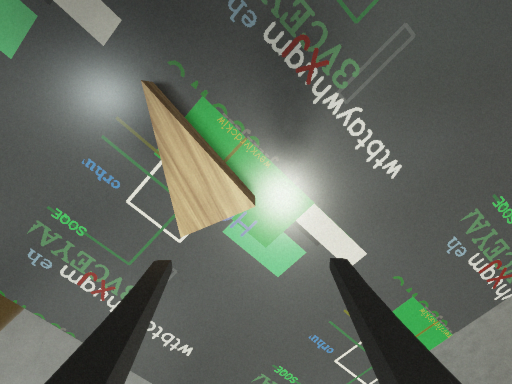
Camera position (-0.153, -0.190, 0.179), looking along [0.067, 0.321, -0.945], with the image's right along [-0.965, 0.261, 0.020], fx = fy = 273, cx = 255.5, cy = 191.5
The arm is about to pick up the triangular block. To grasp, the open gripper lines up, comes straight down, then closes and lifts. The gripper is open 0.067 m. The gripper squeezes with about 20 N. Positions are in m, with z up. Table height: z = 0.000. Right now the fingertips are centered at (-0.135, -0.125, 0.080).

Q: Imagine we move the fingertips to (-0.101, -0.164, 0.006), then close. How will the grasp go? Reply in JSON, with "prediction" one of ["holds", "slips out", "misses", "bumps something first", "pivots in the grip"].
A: {"prediction": "holds"}

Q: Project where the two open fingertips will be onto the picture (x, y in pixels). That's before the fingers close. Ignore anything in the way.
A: (130, 160) and (235, 159)

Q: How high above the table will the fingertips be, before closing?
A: 0.006 m

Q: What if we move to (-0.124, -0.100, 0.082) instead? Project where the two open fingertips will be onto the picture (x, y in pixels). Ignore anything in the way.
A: (167, 319) and (316, 317)

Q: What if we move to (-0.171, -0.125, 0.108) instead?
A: (253, 288) and (461, 285)

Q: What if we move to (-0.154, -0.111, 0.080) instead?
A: (224, 282) and (377, 280)

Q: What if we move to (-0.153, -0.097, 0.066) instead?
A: (233, 287) and (366, 286)

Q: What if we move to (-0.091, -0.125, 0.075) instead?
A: (81, 280) and (230, 279)

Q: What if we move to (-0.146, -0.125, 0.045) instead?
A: (207, 222) and (330, 221)

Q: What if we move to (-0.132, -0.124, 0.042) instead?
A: (185, 228) and (306, 227)
